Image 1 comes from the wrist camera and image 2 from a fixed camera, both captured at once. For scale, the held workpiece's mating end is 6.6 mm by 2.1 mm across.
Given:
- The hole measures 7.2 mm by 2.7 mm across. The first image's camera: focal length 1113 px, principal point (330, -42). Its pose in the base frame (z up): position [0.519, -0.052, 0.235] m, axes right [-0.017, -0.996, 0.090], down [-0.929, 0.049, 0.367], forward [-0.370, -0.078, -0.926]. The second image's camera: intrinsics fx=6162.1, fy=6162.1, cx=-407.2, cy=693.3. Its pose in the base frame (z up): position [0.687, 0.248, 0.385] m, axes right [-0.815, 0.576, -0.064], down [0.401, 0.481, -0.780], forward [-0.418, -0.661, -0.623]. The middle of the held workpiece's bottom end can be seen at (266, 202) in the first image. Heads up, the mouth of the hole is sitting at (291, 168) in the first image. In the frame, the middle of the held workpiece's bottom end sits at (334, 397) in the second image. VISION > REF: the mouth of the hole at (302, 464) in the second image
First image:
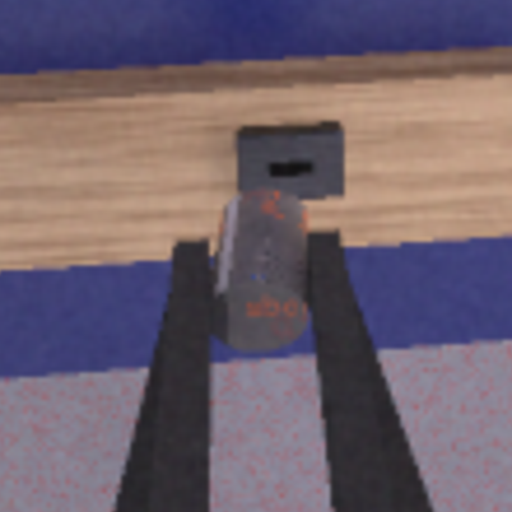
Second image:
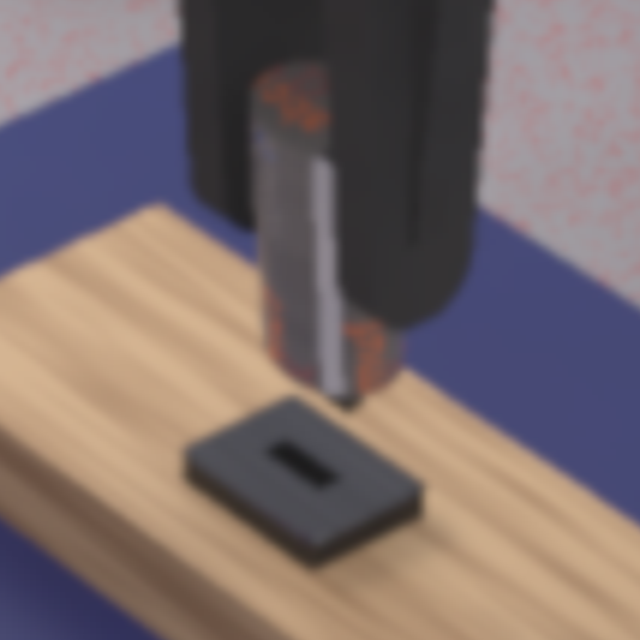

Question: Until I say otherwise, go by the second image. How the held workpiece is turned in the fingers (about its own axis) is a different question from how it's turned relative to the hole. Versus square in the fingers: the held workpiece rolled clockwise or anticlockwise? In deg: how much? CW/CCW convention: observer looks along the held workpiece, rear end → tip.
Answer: Unclear from this view: somewhere between 8° clockwise and 20° anticlockwise. A closer look or another angle would help.
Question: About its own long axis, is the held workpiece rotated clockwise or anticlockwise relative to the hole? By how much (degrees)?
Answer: Can't tell exactly from this view: probably between 10° clockwise and 19° anticlockwise. I'd look again from closer, or from another side.
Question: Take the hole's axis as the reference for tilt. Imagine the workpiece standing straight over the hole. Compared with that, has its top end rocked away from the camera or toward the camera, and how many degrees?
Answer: Toward the camera, 7 degrees.
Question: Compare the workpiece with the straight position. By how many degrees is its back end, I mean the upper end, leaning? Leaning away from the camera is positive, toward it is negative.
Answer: -7°
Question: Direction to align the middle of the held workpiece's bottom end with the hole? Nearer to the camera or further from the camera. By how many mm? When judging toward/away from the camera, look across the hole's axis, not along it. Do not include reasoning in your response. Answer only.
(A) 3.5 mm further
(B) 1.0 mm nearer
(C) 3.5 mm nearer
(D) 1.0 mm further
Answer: A
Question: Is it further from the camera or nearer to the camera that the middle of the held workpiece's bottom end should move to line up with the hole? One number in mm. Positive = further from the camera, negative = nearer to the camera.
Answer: 3.5
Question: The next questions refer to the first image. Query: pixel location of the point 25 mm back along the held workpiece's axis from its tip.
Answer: (258, 295)
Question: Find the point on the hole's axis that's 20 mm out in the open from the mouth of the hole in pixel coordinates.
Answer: (299, 246)
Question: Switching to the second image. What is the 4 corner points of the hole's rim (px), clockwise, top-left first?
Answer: (261, 450), (286, 438), (344, 478), (319, 491)
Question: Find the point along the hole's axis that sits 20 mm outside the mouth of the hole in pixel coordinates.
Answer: (304, 261)
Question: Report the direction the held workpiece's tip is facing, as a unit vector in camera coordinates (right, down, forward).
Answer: [0.12, 0.69, 0.71]
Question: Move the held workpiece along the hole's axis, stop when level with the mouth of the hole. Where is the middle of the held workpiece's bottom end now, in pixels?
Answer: (333, 490)
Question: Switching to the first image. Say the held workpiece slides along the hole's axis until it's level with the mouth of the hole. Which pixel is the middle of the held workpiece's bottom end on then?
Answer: (264, 168)
